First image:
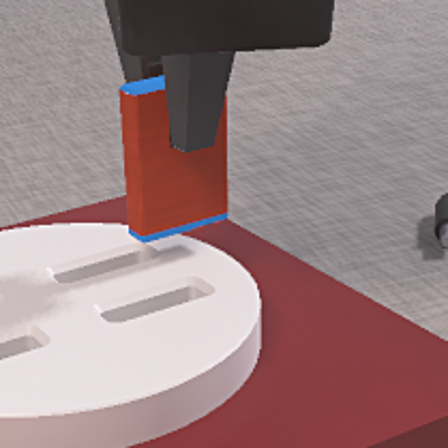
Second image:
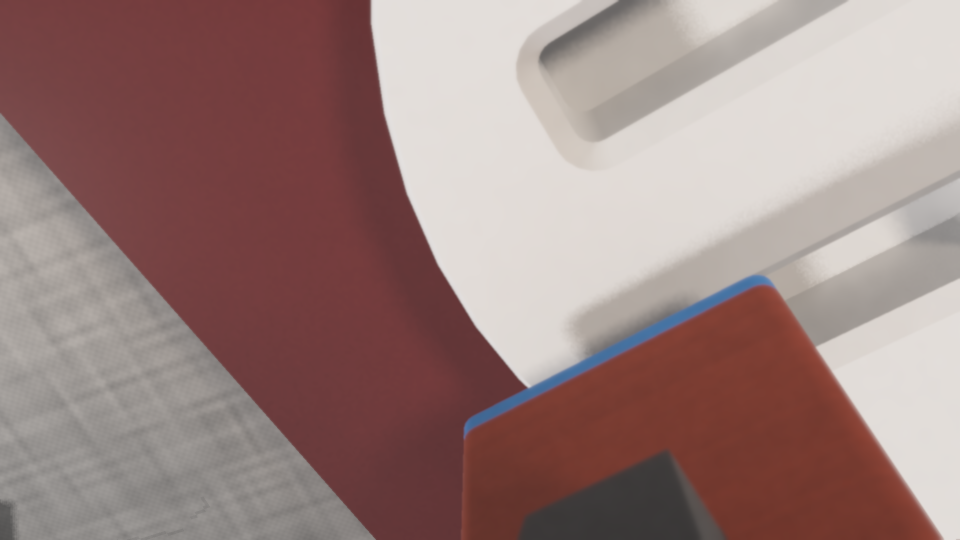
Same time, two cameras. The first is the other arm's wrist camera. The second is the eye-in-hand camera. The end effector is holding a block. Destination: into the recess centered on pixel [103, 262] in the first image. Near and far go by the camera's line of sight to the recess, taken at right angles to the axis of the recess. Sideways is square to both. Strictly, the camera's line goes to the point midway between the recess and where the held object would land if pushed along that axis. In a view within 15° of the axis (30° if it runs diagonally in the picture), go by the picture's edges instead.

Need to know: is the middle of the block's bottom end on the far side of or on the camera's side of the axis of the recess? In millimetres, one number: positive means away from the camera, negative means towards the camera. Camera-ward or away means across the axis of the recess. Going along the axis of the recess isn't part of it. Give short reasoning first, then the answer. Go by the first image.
The first image: leading end at (178, 227), recess at (103, 262)
The second image: leading end at (627, 383), recess at (857, 293)
Let g be the gap along the axis, d the offset away from the first image's camera, and s the offset to the right in the first image
s ≈ 23.2 mm
In the first image it looks 8.4 mm out along the axis: 0.91 g + 0.41 d - 0.02 s = 8.4
In the second image it looks -20.2 mm across the axis (right is positive): -0.63 d - 0.77 s = -20.2
Solving: g = 8.1 mm, d = 3.7 mm
Final answer: 3.7
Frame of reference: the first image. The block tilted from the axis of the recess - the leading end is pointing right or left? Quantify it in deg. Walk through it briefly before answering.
Leading end at (178, 227)
20 mm back along its center line: (176, 162)
If it were straight, that would be at (176, 161)
The difference has a component of 0.0 px left
At about 3.48 px/mm, that's 0.0 / 3.48 = 0.0 mm
Its back end leans asin(0.0 / 20) = 0° that way
Final answer: 0°
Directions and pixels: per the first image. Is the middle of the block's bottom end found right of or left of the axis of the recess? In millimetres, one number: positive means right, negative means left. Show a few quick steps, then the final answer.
Leading end at (178, 227), recess at (103, 262)
Gap along the axis ≈ 8.0 mm
Pushed straight in, it lands at (179, 252)
Its miss has a component of 77.1 px right
Scale that way ≈ 3.33 px/mm
Offset = 77.1 / 3.33 = 23.2 mm
Final answer: 23.2
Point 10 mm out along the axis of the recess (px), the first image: (100, 230)
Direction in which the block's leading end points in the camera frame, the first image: [0.06, 0.82, 0.57]
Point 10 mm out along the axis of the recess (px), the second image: (902, 347)
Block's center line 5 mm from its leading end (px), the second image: (636, 416)
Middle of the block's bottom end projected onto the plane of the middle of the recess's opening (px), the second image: (615, 337)
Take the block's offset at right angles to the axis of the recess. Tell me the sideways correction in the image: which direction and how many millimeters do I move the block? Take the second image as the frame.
Right, 22.3 mm
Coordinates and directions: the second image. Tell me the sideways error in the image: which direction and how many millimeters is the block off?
Left, 22.3 mm
